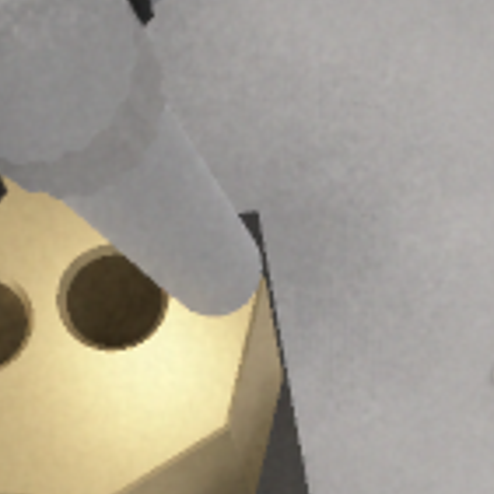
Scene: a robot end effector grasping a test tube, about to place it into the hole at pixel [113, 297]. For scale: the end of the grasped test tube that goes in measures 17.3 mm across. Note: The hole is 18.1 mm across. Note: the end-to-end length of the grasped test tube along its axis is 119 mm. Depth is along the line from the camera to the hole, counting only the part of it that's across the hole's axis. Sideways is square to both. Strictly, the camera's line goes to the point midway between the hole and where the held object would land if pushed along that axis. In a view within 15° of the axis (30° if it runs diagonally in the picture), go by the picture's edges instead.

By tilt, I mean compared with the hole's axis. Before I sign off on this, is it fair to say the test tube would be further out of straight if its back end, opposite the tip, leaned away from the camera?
No

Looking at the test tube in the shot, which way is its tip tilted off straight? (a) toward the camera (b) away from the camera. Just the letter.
b

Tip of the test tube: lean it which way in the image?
Left

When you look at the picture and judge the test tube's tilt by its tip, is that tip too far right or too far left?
The tip is too far right.

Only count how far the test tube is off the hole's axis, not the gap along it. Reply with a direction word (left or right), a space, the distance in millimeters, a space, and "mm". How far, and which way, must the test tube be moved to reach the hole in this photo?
left 19.1 mm
